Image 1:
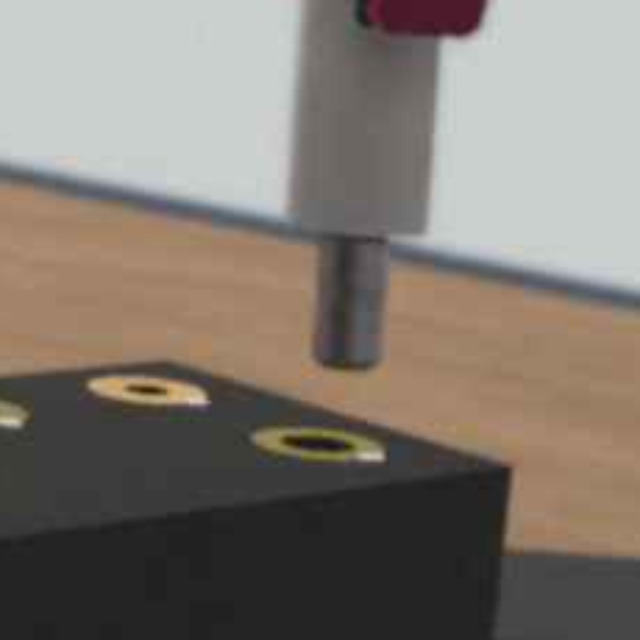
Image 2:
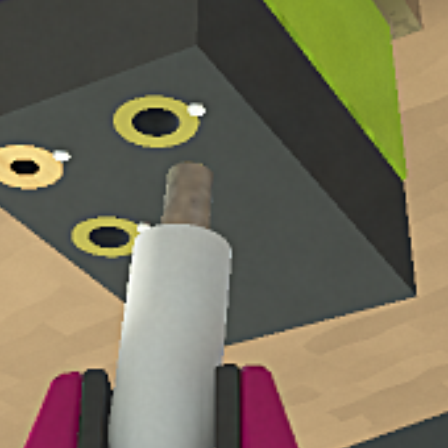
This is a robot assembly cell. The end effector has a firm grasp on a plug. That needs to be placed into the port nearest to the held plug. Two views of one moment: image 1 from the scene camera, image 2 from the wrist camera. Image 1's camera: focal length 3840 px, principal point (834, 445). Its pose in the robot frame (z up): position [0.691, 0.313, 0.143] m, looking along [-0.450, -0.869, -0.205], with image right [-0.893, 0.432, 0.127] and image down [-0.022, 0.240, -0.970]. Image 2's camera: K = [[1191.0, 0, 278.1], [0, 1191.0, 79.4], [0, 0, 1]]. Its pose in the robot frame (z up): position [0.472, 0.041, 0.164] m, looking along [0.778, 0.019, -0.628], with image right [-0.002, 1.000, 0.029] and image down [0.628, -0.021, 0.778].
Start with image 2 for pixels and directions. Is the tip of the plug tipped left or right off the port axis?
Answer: Right
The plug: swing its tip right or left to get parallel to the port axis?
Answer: Left
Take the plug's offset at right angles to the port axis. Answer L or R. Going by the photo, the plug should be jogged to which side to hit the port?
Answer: L
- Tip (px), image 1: (345, 367)
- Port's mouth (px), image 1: (318, 444)
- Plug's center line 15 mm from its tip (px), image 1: (359, 177)
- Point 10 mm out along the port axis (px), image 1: (330, 322)
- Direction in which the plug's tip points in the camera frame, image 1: [-0.09, 0.99, 0.14]
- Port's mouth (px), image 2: (156, 122)
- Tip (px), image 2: (191, 169)
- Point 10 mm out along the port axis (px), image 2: (153, 189)
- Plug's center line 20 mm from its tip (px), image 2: (174, 320)
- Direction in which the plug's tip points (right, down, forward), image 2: [0.05, -0.78, 0.62]
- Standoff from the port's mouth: 7.3 mm
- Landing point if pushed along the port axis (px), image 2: (192, 121)
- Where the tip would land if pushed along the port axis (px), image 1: (336, 458)
